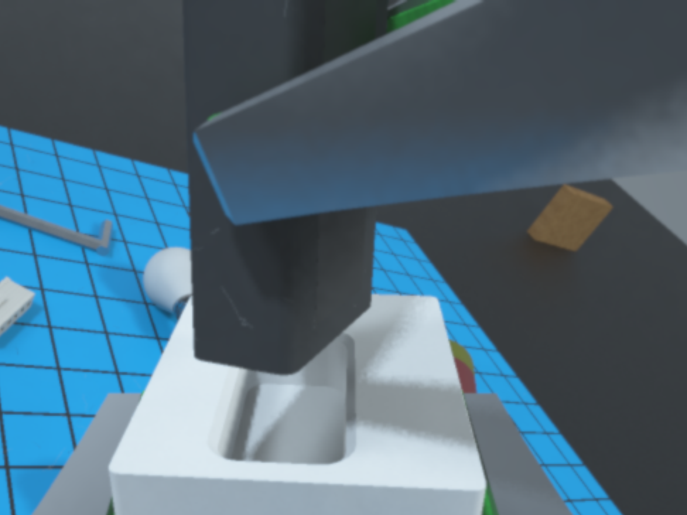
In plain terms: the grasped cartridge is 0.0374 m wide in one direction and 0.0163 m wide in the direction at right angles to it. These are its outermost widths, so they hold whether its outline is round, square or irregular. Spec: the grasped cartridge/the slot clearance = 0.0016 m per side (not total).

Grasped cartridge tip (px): [291, 328]
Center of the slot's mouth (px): [289, 385]
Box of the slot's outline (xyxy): [212, 329, 347, 459]
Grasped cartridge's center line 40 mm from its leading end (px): [296, 61]
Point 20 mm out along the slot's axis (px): [290, 276]
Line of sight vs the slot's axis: 59 deg
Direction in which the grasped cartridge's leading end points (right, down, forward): [-0.02, 0.94, 0.34]
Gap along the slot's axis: 12.0 mm
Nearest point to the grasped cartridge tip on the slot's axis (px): [289, 322]
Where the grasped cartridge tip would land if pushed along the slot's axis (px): [291, 392]
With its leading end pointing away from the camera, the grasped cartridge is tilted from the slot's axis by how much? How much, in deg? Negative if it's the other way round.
-8
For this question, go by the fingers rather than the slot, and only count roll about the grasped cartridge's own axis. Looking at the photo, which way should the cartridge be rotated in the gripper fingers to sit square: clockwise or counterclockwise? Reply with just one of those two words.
counterclockwise
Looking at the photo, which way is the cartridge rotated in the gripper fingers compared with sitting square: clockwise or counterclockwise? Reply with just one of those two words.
clockwise
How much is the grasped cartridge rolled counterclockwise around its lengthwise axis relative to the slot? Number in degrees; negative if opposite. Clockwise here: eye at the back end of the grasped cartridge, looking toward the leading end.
-19
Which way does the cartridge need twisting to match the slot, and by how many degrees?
Counterclockwise, 19°
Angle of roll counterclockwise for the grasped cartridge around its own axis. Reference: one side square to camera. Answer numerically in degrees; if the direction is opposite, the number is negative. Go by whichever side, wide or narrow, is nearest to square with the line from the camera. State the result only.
-23
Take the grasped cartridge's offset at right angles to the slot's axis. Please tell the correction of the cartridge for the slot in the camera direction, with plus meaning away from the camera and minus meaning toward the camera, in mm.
+2.4 mm
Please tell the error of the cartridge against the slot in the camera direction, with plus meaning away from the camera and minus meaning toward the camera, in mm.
-2.4 mm
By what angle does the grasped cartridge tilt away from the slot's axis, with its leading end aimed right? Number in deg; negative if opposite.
-1
